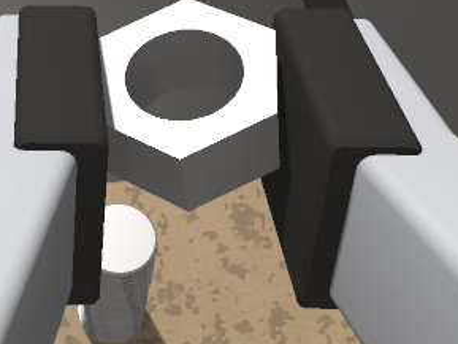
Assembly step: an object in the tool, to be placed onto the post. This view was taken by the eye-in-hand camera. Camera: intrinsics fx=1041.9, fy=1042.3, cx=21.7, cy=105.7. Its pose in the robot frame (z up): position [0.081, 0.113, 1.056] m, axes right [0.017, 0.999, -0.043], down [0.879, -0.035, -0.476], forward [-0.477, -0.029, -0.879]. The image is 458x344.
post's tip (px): (118, 237)
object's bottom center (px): (191, 130)
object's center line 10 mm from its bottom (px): (183, 74)
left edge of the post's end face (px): (81, 231)
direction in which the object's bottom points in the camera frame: [0.21, 0.61, 0.76]
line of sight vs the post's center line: 21.4 deg
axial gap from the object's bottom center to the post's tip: 40.8 mm
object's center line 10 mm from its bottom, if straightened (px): (201, 87)
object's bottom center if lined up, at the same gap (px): (132, 109)
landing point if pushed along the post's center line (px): (164, 255)

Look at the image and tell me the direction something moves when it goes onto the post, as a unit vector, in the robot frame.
[0.00, 0.00, -1.00]

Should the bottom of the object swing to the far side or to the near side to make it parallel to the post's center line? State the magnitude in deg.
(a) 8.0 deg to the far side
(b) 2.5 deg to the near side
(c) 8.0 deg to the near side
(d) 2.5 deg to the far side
a

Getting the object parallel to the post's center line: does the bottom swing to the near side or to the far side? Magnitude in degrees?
far side, 8.0 deg

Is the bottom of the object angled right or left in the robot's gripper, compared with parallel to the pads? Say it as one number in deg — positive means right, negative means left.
12.2

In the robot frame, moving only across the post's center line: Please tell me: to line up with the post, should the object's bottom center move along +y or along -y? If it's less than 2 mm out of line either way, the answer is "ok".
-y

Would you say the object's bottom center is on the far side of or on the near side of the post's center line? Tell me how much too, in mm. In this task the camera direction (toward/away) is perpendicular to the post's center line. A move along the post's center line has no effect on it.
near side, 1.5 mm

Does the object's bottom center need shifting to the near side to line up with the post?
no

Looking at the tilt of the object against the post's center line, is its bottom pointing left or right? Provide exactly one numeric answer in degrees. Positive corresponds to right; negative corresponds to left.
11.7

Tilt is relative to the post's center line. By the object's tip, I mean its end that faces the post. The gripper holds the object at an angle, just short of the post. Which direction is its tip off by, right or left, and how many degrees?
Right, 11.7 degrees

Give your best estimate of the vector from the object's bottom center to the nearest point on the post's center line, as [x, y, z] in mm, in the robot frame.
[-3.0, -6.6, 0.0]

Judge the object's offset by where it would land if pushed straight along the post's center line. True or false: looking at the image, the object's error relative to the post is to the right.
True

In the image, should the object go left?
Yes
